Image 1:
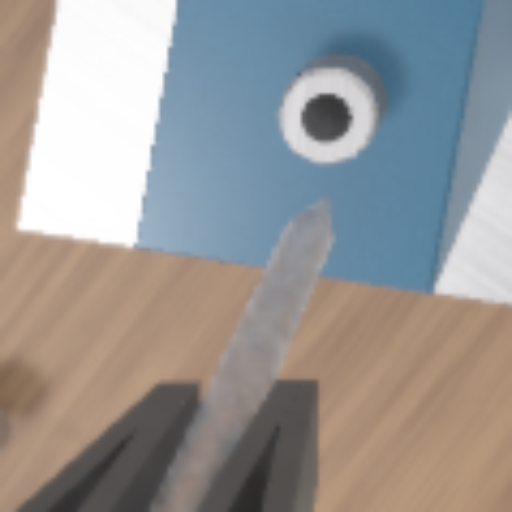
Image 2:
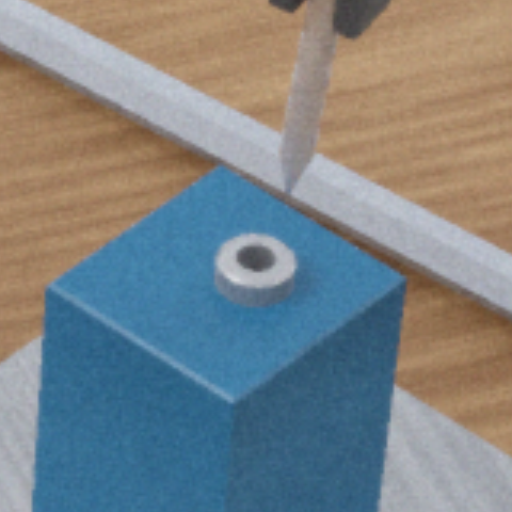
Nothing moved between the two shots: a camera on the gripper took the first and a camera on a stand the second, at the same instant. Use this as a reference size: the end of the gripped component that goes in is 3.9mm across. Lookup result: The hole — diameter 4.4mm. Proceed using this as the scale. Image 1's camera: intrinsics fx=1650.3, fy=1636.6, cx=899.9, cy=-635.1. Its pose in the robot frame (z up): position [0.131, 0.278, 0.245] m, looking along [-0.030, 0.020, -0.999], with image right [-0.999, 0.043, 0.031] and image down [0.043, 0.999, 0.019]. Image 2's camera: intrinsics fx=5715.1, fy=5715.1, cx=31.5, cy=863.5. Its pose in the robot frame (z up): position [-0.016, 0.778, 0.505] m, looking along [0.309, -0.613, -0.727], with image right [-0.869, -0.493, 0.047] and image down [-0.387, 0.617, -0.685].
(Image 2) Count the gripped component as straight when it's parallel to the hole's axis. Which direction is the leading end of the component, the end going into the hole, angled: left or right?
left
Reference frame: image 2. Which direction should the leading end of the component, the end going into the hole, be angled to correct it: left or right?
right
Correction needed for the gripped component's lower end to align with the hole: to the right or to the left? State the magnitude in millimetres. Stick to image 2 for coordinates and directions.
left, 3 mm
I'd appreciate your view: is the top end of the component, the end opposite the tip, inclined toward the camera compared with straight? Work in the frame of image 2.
Yes
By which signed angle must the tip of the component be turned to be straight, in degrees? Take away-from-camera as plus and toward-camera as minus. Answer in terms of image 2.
-2°
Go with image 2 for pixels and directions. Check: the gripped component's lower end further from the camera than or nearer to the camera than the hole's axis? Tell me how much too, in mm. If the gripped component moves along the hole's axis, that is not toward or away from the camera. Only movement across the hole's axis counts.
nearer, 3 mm
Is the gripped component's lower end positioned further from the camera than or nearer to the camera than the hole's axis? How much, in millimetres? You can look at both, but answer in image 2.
nearer, 3 mm
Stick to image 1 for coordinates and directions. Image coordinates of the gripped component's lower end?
[324, 200]
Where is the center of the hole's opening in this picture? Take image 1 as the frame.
[326, 118]
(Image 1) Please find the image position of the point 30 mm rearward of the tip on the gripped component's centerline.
[212, 448]
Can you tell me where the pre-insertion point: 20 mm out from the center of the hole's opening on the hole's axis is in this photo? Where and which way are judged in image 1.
[243, 243]
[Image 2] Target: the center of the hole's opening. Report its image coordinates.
[256, 258]
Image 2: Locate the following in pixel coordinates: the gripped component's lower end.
[288, 191]
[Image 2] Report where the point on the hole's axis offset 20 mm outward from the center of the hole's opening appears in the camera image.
[270, 114]
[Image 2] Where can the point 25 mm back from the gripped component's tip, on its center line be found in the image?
[324, 13]
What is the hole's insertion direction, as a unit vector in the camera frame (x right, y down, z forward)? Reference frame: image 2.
[-0.05, 0.68, 0.73]
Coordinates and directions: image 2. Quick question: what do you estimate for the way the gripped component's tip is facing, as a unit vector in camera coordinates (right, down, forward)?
[-0.12, 0.65, 0.75]
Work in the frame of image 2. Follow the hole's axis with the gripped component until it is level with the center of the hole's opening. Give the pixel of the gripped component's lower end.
[279, 276]
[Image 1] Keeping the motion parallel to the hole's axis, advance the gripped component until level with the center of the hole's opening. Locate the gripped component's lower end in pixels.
[367, 129]
